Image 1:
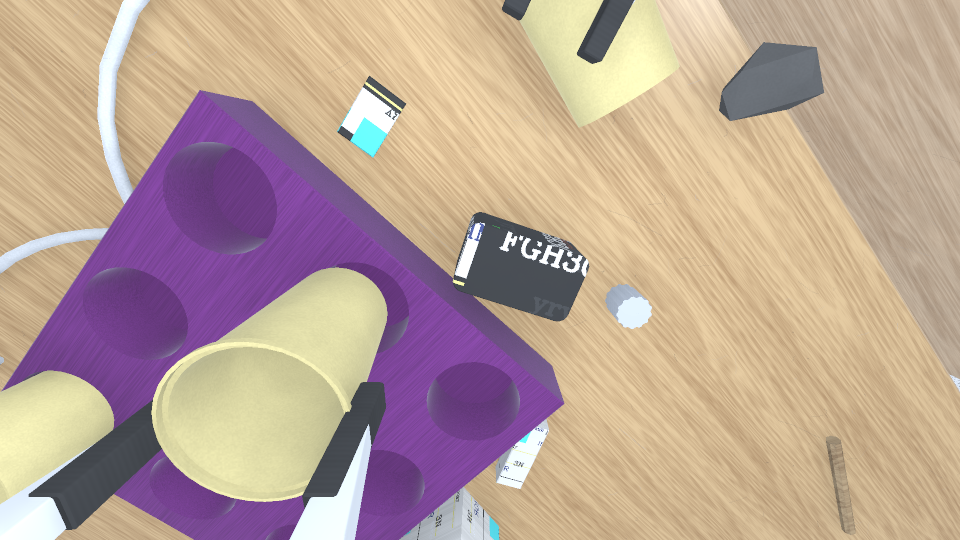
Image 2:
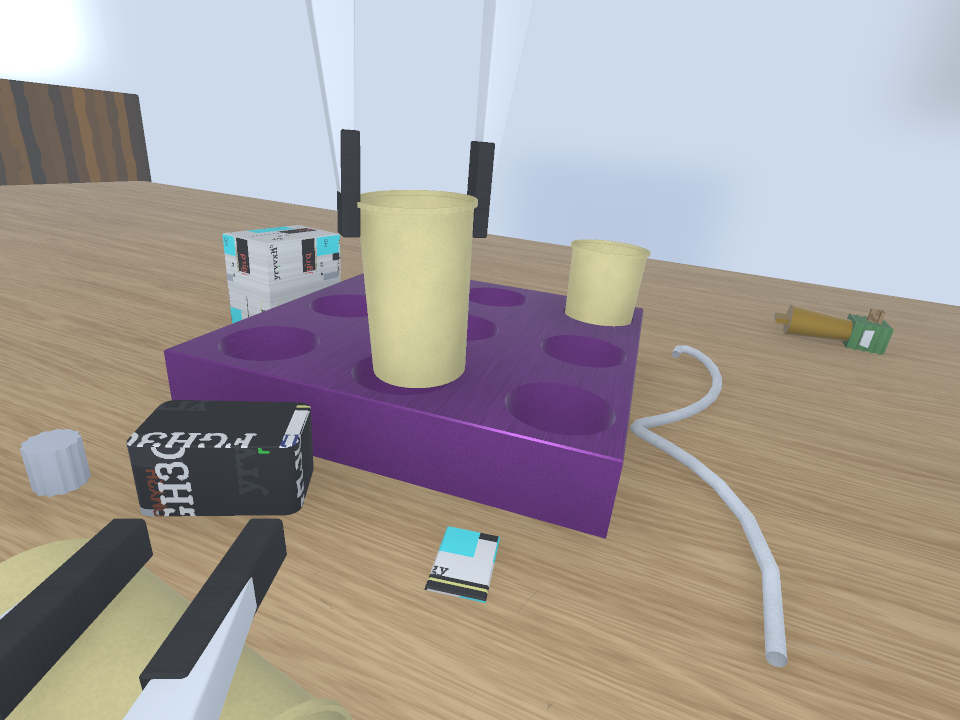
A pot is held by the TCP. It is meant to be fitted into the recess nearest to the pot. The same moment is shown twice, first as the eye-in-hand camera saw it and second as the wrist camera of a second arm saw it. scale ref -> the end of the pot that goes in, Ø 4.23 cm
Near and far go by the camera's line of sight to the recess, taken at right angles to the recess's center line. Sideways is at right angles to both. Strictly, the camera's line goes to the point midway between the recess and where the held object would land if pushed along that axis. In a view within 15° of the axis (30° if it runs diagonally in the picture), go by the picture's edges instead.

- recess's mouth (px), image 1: [358, 310]
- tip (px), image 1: [340, 312]
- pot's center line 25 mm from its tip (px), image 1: [321, 337]
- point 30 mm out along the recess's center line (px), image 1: [333, 343]
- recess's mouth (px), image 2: [403, 371]
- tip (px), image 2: [419, 366]
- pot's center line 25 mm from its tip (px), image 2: [418, 316]
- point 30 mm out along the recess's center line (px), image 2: [405, 309]
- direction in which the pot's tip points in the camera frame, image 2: [-0.03, 0.90, 0.43]
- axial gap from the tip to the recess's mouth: 2 mm
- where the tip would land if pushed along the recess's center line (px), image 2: [419, 370]
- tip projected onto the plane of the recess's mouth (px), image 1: [341, 310]
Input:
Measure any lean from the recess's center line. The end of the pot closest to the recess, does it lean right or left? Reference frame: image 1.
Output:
It leans left.
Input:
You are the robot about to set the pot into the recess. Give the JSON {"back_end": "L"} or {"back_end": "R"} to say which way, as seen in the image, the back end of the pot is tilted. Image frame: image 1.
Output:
{"back_end": "R"}
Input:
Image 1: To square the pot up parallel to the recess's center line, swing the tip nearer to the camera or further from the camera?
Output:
nearer
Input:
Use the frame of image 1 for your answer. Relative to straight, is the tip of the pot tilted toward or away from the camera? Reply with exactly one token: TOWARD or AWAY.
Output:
AWAY
